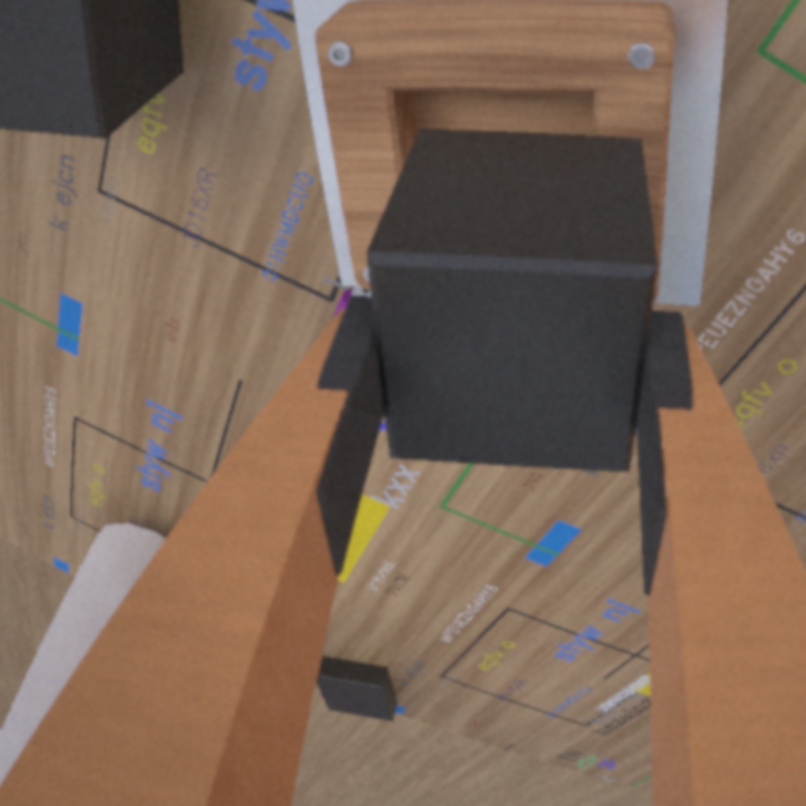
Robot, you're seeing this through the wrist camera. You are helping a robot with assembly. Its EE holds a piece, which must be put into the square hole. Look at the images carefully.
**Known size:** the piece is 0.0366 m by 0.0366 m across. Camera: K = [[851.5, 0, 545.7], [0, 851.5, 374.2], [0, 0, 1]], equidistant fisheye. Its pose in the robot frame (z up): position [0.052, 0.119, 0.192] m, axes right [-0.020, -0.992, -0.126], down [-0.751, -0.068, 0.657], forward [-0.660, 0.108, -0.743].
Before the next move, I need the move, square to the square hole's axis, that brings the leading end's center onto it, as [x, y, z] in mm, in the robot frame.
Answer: [-0.5, 8.7, 0.0]
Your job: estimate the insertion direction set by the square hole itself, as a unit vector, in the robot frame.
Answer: [0.00, 0.00, -1.00]
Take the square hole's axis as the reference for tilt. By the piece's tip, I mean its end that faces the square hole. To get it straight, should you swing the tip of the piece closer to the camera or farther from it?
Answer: closer
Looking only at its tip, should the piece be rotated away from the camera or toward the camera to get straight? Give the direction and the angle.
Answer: Toward the camera, 3°
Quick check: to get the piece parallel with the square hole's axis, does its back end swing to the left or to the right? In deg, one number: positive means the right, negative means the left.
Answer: -4
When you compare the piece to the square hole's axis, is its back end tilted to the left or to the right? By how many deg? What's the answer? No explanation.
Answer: Right, 4°
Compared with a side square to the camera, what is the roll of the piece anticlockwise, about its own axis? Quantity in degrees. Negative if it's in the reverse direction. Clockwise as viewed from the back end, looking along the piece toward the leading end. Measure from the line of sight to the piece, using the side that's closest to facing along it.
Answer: 5
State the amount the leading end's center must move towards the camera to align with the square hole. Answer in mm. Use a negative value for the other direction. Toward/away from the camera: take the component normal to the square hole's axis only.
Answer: -3.1
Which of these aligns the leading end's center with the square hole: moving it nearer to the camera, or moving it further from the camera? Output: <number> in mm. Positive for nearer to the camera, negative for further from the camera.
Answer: -3.1
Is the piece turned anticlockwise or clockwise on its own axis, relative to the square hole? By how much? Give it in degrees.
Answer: Clockwise, 3°
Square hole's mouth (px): [495, 182]
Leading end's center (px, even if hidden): [528, 224]
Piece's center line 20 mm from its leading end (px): [520, 287]
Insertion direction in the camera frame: [0.13, -0.66, 0.74]
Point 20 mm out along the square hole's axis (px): [475, 236]
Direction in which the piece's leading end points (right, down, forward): [0.04, -0.63, 0.77]
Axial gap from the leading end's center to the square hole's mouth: 16.1 mm
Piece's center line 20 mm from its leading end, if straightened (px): [509, 290]
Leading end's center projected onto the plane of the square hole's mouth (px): [540, 181]
